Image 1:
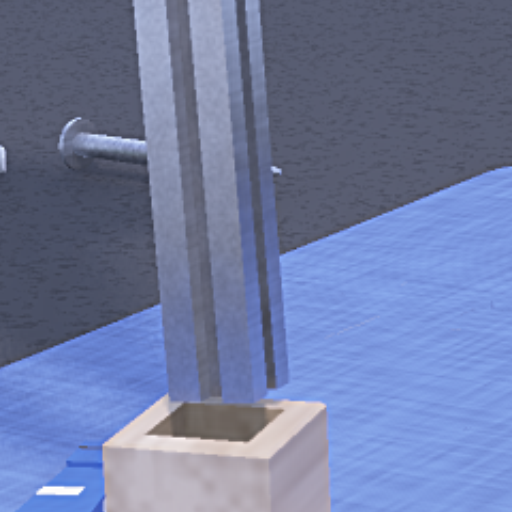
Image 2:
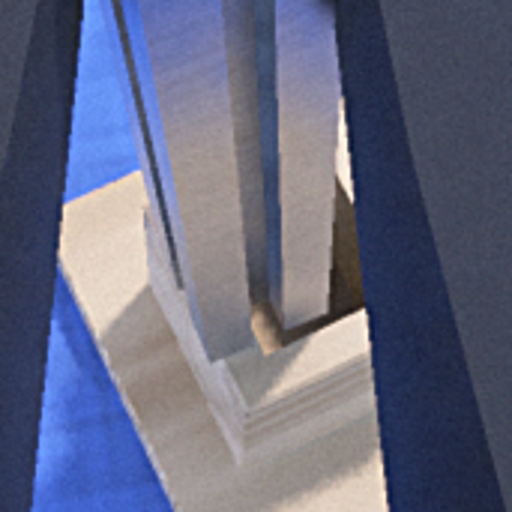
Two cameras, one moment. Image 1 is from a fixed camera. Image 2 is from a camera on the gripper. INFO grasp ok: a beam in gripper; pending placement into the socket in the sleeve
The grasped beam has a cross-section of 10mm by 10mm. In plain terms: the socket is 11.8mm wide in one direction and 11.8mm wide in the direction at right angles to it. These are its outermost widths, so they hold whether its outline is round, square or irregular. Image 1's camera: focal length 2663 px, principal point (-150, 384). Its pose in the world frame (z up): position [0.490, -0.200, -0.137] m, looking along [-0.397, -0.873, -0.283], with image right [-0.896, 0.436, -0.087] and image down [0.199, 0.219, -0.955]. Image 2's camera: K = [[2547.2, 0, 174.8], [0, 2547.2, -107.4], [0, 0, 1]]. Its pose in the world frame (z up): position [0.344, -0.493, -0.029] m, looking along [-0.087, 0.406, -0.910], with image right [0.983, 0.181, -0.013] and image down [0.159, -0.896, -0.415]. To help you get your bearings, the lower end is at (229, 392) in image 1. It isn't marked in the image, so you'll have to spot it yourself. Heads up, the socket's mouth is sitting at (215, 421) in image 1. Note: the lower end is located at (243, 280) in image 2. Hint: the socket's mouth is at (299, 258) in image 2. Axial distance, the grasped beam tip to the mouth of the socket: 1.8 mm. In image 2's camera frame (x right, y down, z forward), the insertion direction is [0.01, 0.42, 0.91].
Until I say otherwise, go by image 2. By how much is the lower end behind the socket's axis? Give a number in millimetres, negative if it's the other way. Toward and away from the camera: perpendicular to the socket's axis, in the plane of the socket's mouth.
-2.7
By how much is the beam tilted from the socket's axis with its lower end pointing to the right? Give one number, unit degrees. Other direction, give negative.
1
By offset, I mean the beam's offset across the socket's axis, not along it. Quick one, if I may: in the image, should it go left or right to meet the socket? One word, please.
right
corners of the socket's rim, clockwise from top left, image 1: (144, 434), (184, 402), (285, 409), (248, 442)
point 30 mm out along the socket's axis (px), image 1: (201, 151)
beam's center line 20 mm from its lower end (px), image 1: (214, 212)
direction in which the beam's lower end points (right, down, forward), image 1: [0.11, 0.97, 0.20]
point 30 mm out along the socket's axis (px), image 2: (312, 134)
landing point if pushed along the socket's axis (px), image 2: (243, 286)
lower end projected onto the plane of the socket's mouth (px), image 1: (230, 408)
